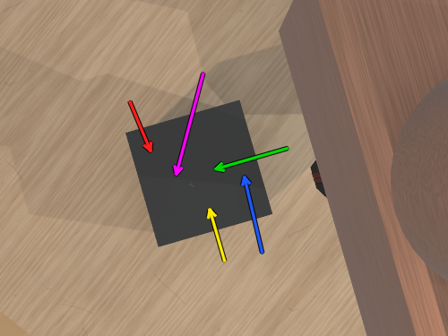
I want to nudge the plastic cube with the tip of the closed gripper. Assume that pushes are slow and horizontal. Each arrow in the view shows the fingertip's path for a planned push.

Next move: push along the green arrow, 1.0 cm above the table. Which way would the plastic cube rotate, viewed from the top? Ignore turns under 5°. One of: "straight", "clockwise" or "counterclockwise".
straight
